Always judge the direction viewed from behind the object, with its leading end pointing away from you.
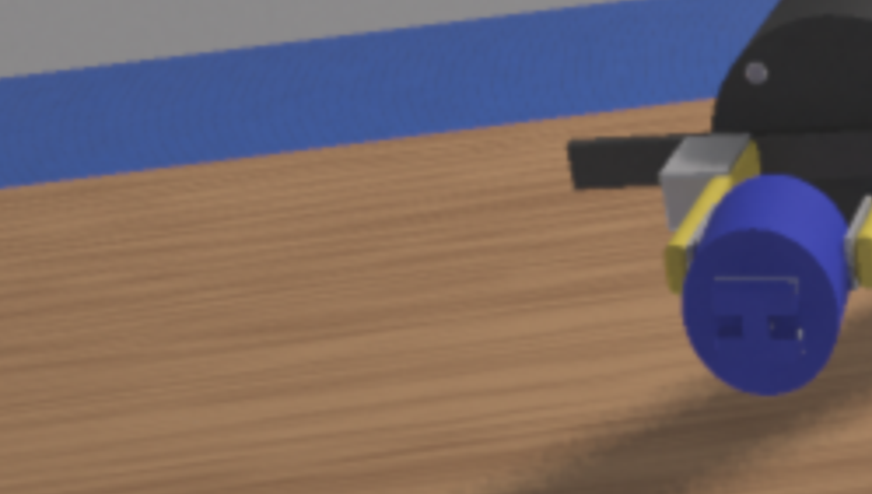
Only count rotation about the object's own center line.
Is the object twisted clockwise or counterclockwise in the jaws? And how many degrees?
counterclockwise, 4 degrees
